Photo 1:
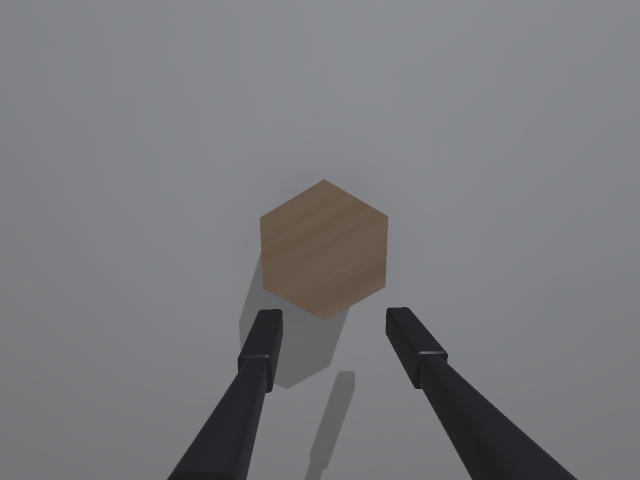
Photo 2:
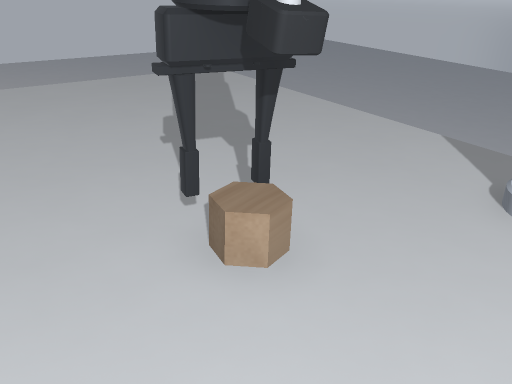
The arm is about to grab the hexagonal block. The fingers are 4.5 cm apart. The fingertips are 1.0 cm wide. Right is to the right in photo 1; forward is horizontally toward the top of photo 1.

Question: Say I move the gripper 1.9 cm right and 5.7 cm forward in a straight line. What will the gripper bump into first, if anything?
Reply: The hexagonal block
